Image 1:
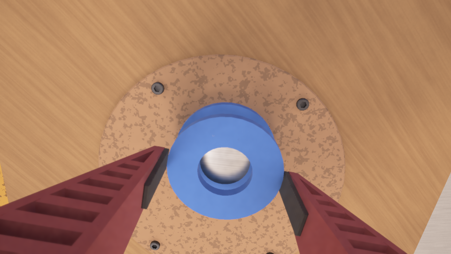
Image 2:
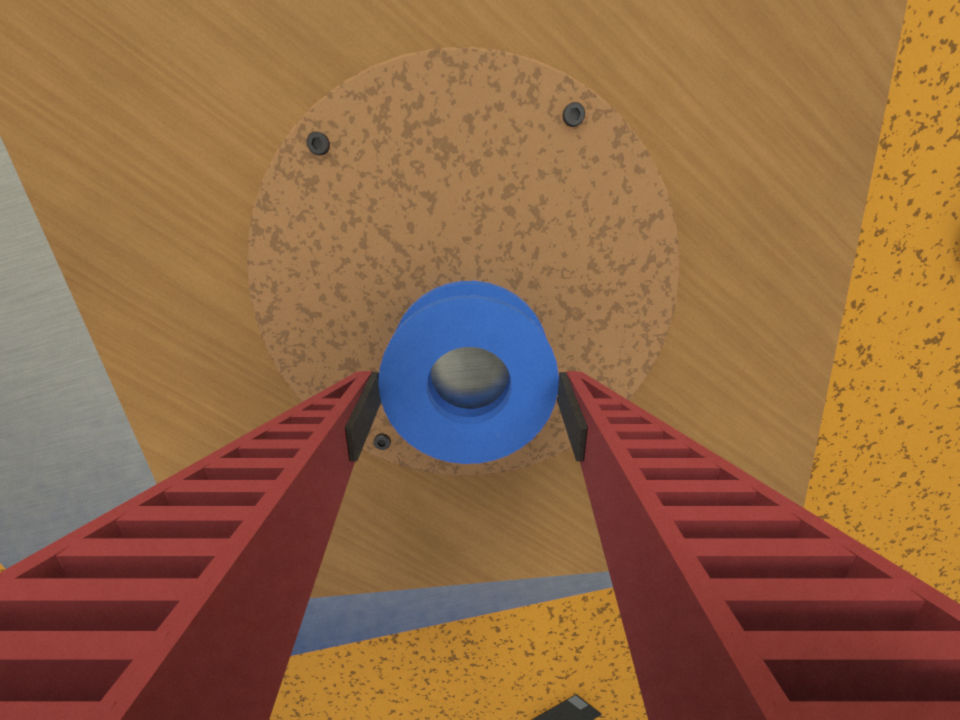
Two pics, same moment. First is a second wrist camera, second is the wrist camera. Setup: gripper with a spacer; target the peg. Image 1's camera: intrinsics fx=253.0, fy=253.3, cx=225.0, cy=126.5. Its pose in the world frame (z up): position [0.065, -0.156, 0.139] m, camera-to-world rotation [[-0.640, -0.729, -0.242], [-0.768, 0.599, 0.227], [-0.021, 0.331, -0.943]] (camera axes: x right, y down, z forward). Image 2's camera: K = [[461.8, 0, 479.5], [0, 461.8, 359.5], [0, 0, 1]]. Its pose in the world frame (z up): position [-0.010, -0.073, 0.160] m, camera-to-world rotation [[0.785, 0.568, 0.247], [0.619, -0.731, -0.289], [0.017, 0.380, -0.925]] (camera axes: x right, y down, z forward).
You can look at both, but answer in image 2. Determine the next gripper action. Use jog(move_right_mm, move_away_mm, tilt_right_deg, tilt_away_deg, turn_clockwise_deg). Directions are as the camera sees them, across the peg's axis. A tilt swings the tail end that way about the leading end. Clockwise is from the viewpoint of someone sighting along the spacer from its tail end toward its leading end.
jog(0.3, 0.0, -1, 2, 0)
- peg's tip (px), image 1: (225, 162)
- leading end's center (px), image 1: (225, 167)
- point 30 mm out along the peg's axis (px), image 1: (223, 201)
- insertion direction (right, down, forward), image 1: [0.02, -0.33, 0.94]
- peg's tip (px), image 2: (470, 374)
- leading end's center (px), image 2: (469, 380)
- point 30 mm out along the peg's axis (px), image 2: (469, 425)
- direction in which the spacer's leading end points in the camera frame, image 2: [-0.04, -0.35, 0.93]
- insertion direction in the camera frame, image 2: [-0.02, -0.38, 0.92]
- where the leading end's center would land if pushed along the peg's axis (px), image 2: (469, 374)
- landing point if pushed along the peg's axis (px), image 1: (225, 162)
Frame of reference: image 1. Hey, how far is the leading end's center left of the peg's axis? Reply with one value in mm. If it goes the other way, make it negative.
-0.3
